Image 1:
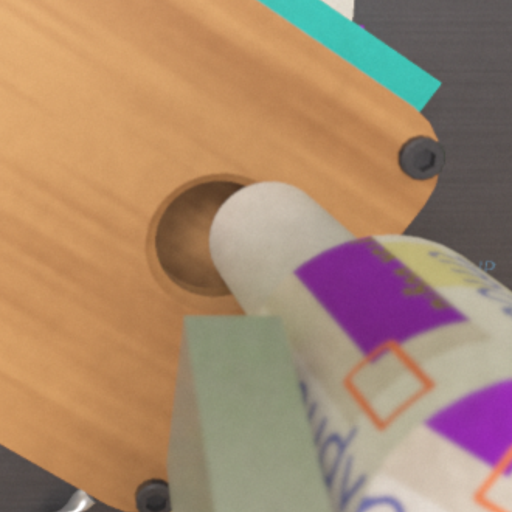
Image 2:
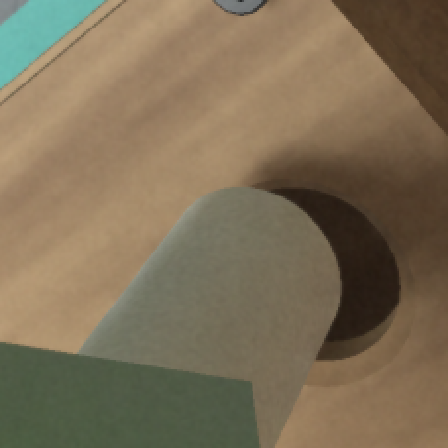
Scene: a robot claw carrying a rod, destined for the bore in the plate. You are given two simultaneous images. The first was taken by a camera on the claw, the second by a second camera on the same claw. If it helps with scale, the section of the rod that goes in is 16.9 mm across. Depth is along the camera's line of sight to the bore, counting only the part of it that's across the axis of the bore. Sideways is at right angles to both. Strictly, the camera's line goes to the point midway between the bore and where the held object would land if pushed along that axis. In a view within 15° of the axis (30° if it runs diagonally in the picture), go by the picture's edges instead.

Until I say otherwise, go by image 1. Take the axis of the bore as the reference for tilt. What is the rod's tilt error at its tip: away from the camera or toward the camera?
The tip is off by 2° away from the camera.
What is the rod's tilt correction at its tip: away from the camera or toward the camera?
The tip needs 2° toward the camera.
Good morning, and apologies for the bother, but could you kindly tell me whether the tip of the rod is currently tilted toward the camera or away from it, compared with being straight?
Away
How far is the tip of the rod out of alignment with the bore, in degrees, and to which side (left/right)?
3 degrees, left
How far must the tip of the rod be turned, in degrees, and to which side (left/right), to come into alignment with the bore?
3 degrees, right
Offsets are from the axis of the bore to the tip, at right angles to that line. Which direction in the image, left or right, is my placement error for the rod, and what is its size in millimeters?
Right, 6.4 mm
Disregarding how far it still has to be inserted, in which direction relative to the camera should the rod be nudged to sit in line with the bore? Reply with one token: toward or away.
away
